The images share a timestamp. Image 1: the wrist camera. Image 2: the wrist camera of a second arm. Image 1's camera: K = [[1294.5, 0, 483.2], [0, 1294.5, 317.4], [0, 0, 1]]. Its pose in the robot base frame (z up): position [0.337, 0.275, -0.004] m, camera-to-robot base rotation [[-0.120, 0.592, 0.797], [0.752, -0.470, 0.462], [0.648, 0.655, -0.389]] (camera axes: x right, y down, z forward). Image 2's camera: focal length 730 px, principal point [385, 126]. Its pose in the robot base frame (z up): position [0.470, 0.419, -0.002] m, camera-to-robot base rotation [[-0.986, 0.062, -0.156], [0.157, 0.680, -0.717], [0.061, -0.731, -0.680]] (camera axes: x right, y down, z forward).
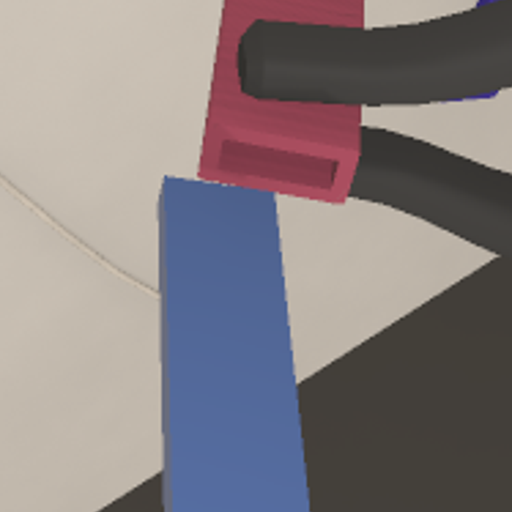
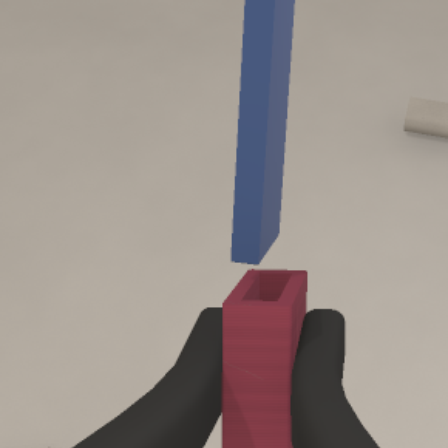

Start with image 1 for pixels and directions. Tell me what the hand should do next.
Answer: Swing the grasped tile's back end 7.5 degrees to the left and 3.7 degrees further from the camera, pivoting on its tip. Roll it 3.7 degrees anticlockwise, as seen from its back end. Shift the grasped tile 7.8 mm to the right and 2.9 mm nearer to the camera. Then guide it straight in.
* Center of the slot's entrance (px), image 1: [278, 165]
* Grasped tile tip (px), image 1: [216, 195]
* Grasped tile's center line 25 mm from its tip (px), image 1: [225, 329]
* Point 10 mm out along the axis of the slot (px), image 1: [273, 216]
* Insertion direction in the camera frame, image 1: [-0.04, -0.76, 0.65]
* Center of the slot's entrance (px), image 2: [268, 286]
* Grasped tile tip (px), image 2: [256, 248]
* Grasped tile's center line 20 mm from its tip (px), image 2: [262, 138]
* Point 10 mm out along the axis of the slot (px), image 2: [268, 227]
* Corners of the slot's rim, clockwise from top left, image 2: [259, 273], [292, 273], [277, 301], [240, 300]
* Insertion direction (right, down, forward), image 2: [-0.02, 1.00, 0.07]
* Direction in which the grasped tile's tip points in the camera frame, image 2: [-0.09, 0.98, 0.19]
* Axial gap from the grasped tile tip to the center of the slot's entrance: 4.6 mm
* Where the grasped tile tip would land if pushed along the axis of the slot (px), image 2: [255, 273]
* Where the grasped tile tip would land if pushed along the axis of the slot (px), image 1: [219, 173]
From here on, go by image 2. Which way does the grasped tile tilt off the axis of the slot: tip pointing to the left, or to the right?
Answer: Left
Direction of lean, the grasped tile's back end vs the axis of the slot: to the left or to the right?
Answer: Right
